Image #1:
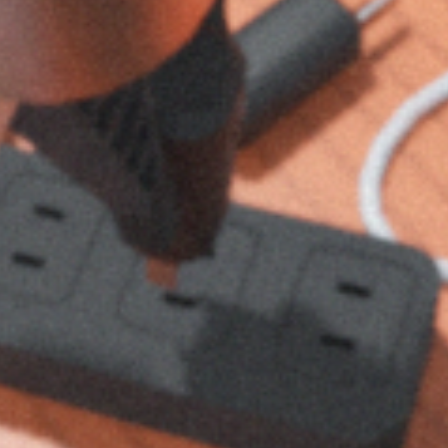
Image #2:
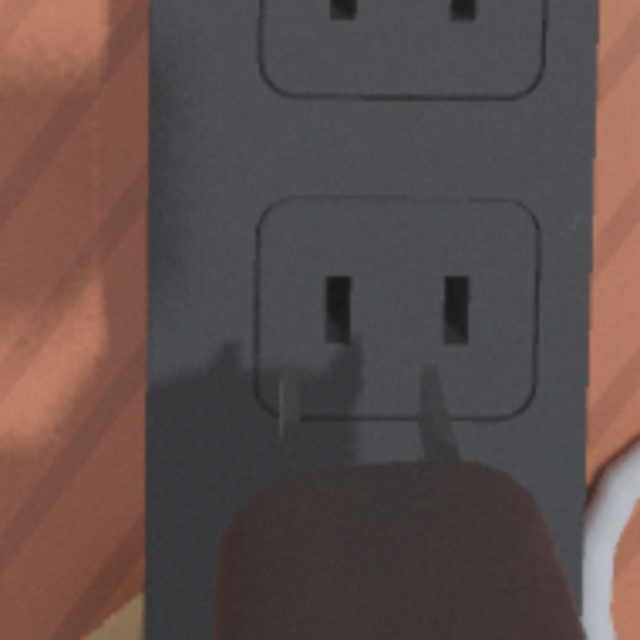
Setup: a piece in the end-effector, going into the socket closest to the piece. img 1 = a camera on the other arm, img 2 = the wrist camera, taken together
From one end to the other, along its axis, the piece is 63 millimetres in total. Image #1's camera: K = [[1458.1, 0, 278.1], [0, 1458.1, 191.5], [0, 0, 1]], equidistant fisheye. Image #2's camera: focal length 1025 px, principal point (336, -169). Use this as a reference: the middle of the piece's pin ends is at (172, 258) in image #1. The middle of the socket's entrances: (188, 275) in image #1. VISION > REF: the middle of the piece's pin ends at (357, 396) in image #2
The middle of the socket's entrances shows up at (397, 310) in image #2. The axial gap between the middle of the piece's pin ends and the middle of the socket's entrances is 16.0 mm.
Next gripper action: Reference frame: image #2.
Swing the piece's rear end 3° to the left and 7° toward the viewer, pivoting on its tip. Move the piece 5 mm to the right and 1 mm away from the viewer. Then slide it straight in.
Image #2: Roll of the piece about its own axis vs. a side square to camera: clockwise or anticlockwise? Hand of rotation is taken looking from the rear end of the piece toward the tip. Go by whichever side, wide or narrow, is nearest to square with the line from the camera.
clockwise
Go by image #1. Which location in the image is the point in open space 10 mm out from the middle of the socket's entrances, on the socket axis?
(184, 252)
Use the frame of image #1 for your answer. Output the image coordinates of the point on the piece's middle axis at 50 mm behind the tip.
(182, 113)
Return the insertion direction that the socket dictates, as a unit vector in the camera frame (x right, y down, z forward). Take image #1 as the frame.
[0.03, 0.53, 0.85]
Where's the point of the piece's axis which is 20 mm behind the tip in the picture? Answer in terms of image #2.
(386, 591)
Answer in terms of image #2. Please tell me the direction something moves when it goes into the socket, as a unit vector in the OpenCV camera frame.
[-0.02, -0.05, 1.00]
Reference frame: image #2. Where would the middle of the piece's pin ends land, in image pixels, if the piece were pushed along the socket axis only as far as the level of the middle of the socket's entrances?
(350, 307)
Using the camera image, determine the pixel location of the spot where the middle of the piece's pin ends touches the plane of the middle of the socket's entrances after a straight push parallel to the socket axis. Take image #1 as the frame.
(179, 294)
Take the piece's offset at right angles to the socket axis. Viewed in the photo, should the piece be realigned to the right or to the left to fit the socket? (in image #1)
Right
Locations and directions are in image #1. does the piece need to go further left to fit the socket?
no
